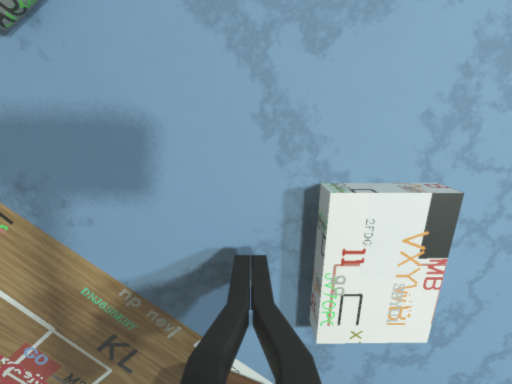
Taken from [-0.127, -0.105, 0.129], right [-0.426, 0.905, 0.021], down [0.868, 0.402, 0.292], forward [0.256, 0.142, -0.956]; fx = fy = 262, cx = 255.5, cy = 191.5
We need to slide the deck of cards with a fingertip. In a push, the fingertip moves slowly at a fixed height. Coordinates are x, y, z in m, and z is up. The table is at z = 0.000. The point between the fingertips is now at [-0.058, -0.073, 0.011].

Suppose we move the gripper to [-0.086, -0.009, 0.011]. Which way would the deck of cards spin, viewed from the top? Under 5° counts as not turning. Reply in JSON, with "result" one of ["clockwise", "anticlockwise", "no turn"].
{"result": "no turn"}

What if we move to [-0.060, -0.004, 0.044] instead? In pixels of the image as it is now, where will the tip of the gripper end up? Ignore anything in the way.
[398, 363]

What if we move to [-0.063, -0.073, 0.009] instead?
[254, 256]
